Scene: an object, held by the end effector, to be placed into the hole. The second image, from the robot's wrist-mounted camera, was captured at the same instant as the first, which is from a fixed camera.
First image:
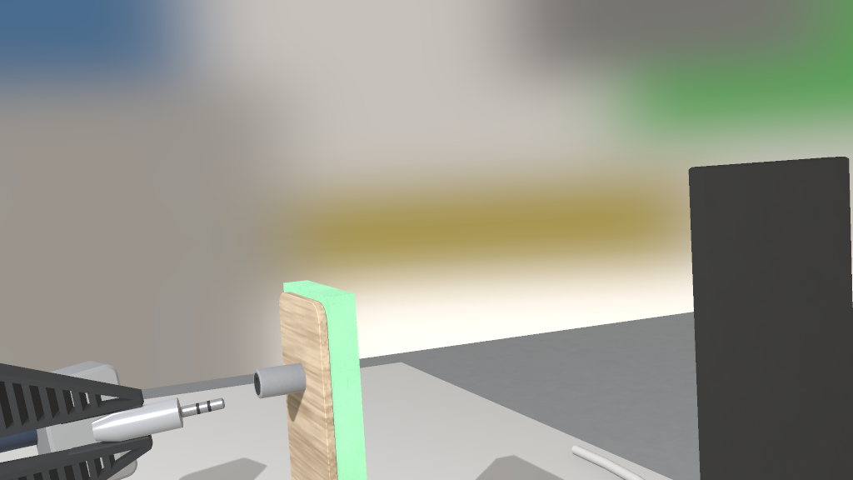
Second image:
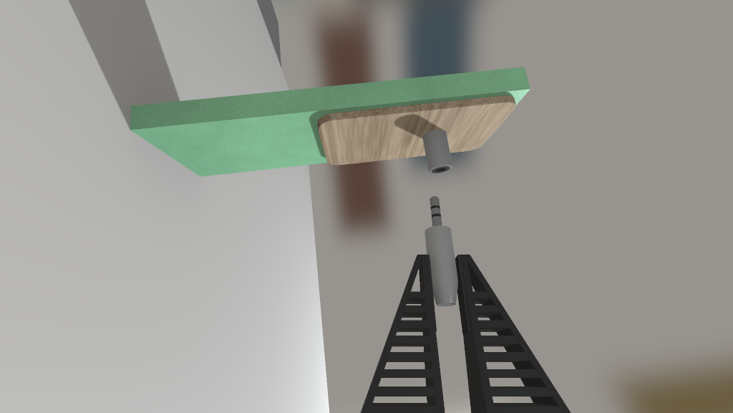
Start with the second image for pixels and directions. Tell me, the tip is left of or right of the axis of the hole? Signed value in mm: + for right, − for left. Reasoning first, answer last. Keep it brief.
Tip at (434, 197), hole at (440, 169)
Gap along the axis ≈ 11.1 mm
Pushed straight in, it lands at (429, 170)
Its miss has a component of 11.2 px left
Scale that way ≈ 2.58 px/mm
Offset = 11.2 / 2.58 = 4.3 mm
Answer: -4.3

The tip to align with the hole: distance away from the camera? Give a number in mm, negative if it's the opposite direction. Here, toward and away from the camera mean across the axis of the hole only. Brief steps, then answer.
The second image: tip at (434, 197), hole at (440, 169)
The first image: tip at (224, 402), hole at (257, 383)
Let g be the gap along the axis, d the offset away from the second image's camera, and s the offset to the right in the second image
s ≈ -4.3 mm
In the second image it looks 10.2 mm out along the axis: 0.95 g + 0.3 d + 0.01 s = 10.2
In the first image it looks 11.1 mm out along the axis: 0.97 g - 0.24 d + 0.01 s = 11.1
Solving: g = 11.2 mm, d = -1.3 mm
Answer: 1.3

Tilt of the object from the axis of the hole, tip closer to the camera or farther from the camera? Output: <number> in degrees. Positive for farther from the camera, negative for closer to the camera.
16

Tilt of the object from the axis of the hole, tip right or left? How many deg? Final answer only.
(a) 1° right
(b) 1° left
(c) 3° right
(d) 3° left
c

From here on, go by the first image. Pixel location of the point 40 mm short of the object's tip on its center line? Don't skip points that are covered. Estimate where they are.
(96, 430)

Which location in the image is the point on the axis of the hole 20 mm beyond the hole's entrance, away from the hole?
(195, 393)

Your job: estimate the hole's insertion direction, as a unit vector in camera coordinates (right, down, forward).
[0.91, -0.09, 0.41]

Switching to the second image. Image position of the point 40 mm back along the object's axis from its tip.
(445, 303)

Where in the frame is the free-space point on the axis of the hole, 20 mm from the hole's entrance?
(449, 218)

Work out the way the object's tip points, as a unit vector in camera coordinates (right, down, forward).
[0.00, -0.88, 0.47]

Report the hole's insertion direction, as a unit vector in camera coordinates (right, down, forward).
[-0.12, -0.97, 0.23]

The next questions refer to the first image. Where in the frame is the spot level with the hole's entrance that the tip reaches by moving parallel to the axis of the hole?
(258, 397)

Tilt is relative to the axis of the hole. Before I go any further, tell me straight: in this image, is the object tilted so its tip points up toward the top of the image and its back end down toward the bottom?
Yes

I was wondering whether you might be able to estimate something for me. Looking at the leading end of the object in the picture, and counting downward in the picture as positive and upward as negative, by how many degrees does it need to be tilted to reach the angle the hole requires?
+4°
